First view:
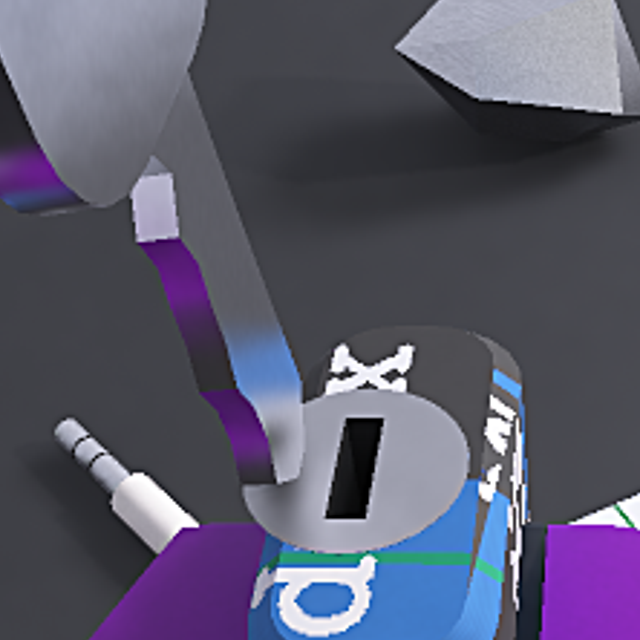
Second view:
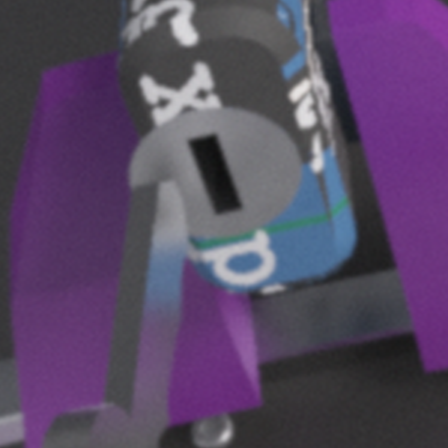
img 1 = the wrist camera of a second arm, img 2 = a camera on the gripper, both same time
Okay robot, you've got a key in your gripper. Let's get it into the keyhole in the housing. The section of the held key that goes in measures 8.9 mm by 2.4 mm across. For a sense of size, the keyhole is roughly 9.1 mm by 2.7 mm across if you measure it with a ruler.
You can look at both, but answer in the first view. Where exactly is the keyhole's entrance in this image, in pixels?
(355, 467)
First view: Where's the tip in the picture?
(284, 462)
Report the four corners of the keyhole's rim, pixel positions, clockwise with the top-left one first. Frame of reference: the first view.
(345, 418), (384, 418), (365, 519), (324, 519)
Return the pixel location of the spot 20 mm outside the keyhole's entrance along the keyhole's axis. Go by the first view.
(313, 214)
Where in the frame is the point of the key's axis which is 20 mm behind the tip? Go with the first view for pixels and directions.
(187, 231)
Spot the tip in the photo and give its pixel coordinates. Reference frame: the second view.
(165, 193)
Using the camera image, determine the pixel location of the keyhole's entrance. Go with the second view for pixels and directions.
(215, 174)
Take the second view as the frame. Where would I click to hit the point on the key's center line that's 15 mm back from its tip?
(148, 326)
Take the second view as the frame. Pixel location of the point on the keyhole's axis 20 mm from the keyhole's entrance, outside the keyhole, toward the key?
(218, 336)
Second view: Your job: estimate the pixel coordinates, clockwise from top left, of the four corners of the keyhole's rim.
(186, 139), (216, 132), (244, 208), (215, 215)
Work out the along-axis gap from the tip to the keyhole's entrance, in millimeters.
0.7 mm
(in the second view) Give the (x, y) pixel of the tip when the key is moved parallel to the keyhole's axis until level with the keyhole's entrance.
(165, 188)
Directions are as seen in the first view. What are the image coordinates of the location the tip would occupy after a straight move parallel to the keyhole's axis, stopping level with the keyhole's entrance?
(285, 469)
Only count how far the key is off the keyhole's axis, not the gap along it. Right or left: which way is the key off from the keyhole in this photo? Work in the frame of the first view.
It's off to the left.
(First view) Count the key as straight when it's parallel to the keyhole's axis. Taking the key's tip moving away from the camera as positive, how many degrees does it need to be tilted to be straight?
-2°
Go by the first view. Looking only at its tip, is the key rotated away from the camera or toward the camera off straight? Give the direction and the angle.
Away from the camera, 2°
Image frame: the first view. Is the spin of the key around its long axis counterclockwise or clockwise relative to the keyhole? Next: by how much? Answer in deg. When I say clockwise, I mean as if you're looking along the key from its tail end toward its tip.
clockwise, 1°
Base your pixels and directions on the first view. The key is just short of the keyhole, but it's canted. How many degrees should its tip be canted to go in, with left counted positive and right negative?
+7°
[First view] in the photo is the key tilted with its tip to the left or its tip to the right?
right
